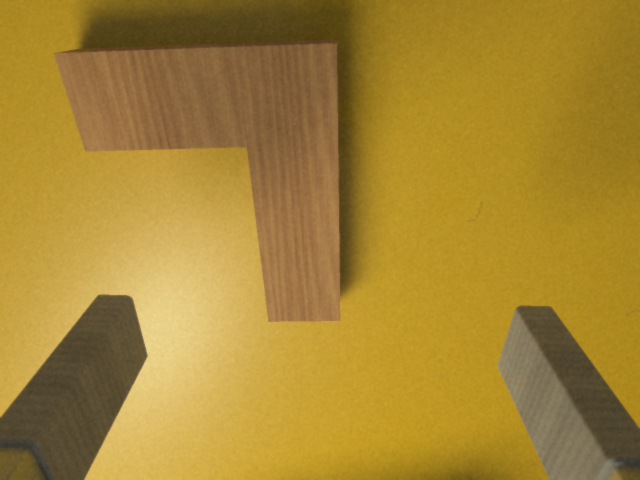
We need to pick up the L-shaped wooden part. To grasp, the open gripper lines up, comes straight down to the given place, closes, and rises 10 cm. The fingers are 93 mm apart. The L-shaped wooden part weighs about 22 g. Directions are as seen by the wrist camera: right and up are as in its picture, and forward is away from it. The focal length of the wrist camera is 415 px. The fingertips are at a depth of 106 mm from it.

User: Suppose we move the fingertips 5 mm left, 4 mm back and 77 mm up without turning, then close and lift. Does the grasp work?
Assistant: No

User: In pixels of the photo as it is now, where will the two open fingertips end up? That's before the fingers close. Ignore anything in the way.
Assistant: (113, 21) and (489, 28)

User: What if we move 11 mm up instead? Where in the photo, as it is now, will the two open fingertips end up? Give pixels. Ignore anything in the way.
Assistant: (141, 285) and (505, 294)

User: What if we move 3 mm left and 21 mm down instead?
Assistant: (130, 410) and (493, 421)

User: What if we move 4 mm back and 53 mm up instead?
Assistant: (134, 115) and (512, 123)

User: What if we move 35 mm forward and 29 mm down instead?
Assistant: (185, 391) and (458, 399)
